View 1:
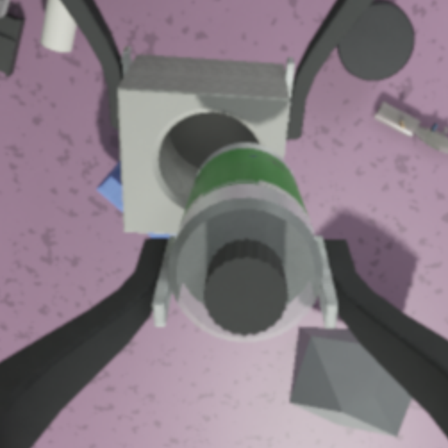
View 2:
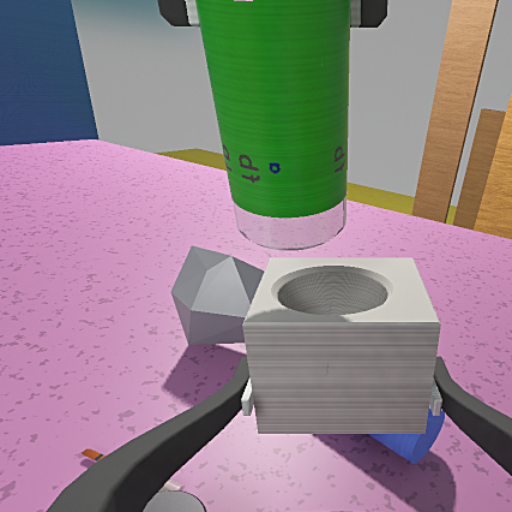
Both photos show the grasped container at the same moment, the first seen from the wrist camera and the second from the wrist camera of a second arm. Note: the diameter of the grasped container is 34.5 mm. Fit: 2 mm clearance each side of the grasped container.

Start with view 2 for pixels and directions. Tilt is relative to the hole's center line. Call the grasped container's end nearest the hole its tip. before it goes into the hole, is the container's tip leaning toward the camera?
no
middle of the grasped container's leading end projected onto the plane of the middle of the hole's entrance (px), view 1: [245, 166]
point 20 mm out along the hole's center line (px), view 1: [207, 189]
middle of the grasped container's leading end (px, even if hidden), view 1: [245, 193]
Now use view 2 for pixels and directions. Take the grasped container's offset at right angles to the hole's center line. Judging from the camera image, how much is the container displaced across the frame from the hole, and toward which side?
12.6 mm toward the left
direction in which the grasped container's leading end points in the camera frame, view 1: [0.00, -0.32, 0.95]
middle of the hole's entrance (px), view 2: [332, 287]
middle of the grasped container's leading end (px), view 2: [292, 225]
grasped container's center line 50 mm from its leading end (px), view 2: [276, 27]
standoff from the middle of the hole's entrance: 21.4 mm
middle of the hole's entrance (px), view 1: [210, 164]
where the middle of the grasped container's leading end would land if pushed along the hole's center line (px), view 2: [296, 287]
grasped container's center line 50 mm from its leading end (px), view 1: [245, 239]
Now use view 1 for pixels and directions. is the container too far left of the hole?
no
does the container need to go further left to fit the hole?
yes
